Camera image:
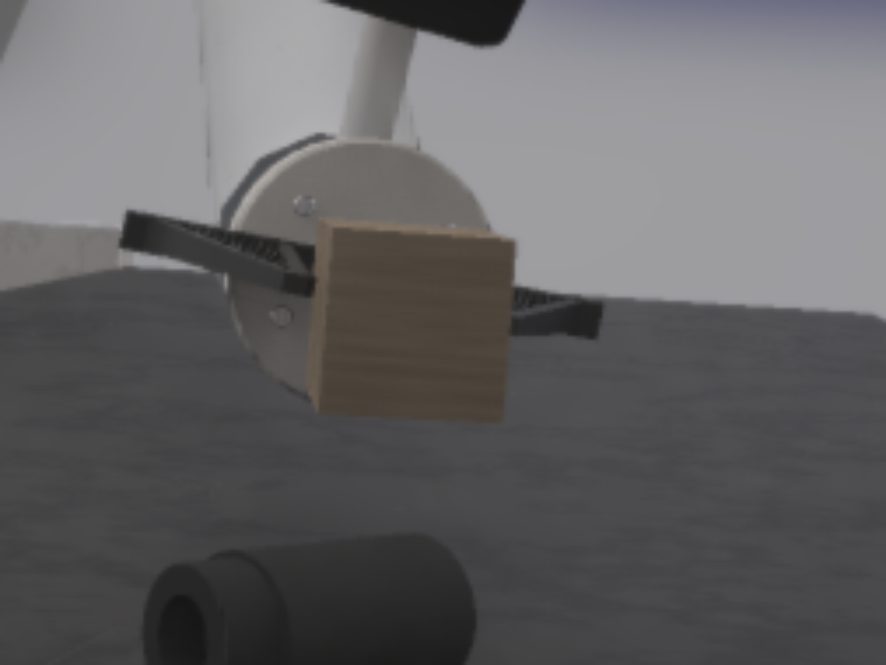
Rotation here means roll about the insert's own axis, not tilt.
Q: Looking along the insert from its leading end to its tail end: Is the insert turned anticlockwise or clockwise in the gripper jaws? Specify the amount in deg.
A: 7.2° anticlockwise
